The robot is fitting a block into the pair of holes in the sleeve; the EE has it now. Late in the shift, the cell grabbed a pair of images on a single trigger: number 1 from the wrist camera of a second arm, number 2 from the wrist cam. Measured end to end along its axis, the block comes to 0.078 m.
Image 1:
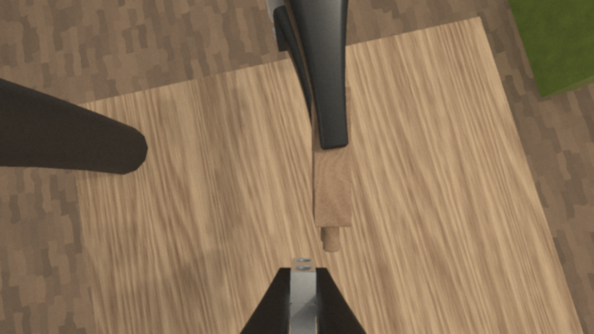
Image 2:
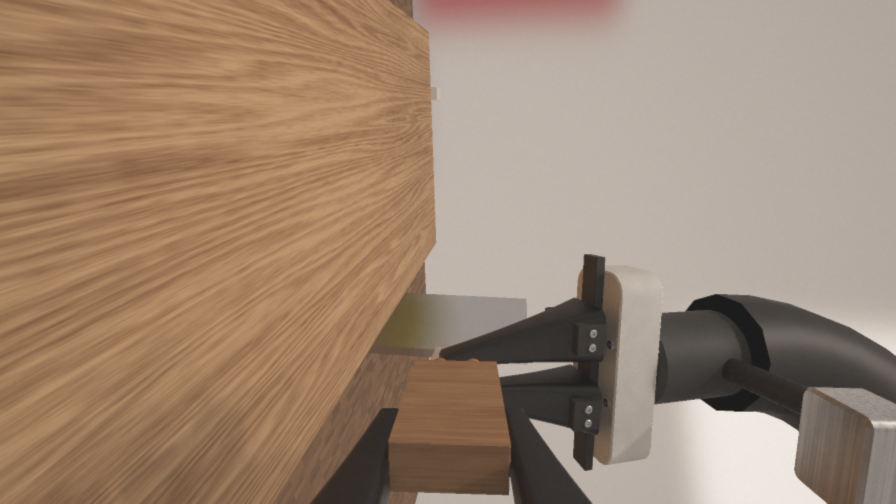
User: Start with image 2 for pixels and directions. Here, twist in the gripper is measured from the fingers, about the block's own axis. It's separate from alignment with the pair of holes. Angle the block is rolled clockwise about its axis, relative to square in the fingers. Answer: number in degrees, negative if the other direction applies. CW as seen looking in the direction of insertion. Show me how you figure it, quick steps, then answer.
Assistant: Across its leading end, its midline runs from (432, 365) to (480, 366)
Square in the fingers, that would run from (432, 365) to (480, 366)
So it's rolled about 0°
Final answer: 0
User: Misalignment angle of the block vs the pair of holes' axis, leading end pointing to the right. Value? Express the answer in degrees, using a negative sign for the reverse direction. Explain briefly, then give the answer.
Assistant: Leading end at (456, 365)
50 mm back along its center line: (452, 419)
If it were straight, that would be at (440, 417)
The difference has a component of 12.4 px to the right
At about 2.69 px/mm, that's 12.4 / 2.69 = 4.6 mm
Its tail end leans asin(4.6 / 50) = 5° that way, so its leading end points to the left
Final answer: -5
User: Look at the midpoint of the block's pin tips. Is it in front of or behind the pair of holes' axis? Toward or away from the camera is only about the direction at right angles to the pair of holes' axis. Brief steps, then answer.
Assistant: Image 2: leading end at (456, 365), pair of holes at (451, 383)
Image 1: leading end at (329, 245), pair of holes at (303, 263)
Let g be the gap along the axis, d the offset away from image 2's camera, and s the offset to the right in image 2
s ≈ -0.2 mm
In image 2 it looks -8.5 mm out along the axis: 0.43 g + 0.9 d = -8.5
In image 1 it looks 9.2 mm out along the axis: 0.97 g + 0.07 d - 0.24 s = 9.2
Solving: g = 10.5 mm, d = -14.5 mm
Final answer: in front
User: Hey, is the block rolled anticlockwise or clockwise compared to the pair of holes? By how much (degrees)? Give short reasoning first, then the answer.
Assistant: Across its leading end, its midline runs from (432, 365) to (480, 366)
Matched to the pair of holes, that would run from (432, 365) to (480, 366)
So it's rolled about 0°
Final answer: 0 degrees
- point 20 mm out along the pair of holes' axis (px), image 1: (303, 226)
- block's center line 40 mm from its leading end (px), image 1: (329, 169)
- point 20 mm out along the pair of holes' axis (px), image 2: (445, 401)
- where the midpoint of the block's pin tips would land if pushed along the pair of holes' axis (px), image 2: (458, 358)
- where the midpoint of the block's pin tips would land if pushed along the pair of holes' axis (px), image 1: (329, 265)
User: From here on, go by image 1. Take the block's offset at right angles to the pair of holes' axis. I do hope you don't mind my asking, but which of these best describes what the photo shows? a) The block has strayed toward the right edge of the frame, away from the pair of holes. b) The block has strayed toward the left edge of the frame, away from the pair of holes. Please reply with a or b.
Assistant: a
